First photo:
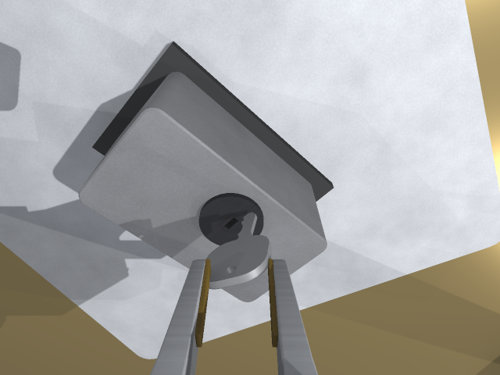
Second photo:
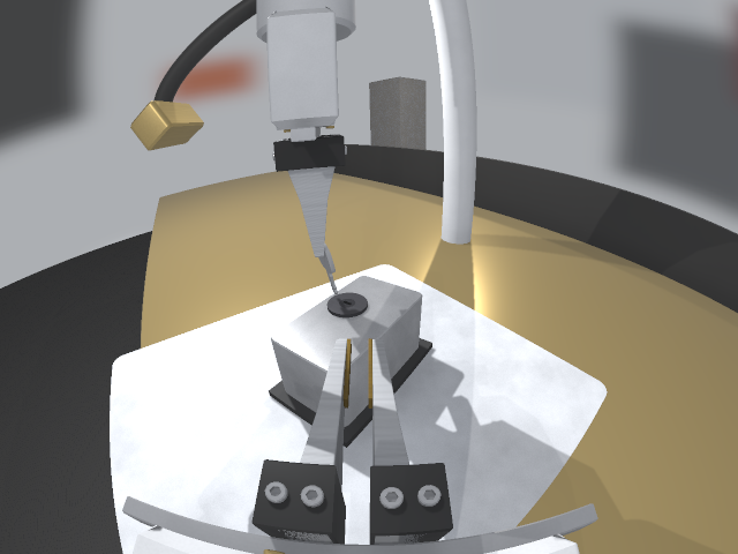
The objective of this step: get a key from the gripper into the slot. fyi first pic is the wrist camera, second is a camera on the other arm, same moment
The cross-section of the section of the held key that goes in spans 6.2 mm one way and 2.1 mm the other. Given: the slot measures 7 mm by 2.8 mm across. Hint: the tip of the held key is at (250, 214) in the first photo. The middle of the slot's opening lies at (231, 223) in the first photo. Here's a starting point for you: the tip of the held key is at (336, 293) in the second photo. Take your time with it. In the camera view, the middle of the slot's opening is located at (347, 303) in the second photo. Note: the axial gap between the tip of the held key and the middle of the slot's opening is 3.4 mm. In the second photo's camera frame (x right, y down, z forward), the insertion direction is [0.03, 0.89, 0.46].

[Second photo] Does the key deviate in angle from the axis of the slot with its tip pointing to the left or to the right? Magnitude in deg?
Right, 9.8 degrees

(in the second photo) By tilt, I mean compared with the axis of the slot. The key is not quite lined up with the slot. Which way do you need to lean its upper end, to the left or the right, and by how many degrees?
To the right, 9.8°

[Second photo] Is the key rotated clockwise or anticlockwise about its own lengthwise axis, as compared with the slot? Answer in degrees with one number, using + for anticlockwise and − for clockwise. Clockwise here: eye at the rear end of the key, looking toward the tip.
-25.1

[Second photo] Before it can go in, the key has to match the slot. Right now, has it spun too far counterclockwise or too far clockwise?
clockwise

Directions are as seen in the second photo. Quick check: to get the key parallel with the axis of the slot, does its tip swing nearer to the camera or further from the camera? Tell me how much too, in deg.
Nearer, 8.7 degrees

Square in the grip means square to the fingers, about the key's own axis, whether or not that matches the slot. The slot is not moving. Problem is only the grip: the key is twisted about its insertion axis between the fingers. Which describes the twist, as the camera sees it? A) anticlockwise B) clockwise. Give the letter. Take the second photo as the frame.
A

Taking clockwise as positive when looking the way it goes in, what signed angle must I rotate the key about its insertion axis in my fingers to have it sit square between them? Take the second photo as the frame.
21.1°

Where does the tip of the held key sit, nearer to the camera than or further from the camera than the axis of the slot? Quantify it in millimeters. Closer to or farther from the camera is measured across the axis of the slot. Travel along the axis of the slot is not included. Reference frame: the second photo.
Further, 9 mm

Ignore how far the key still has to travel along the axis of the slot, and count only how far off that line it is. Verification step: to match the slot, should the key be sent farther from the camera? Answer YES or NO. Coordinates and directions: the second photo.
NO
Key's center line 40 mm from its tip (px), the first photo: (234, 267)
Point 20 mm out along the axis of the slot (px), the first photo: (229, 253)
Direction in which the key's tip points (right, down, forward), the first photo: [0.15, -0.38, 0.91]
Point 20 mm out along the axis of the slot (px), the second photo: (345, 279)
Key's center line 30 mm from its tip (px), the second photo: (326, 261)
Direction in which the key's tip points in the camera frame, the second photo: [0.18, 0.78, 0.60]
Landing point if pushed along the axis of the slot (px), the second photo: (336, 297)
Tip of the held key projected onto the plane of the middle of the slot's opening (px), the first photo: (250, 210)
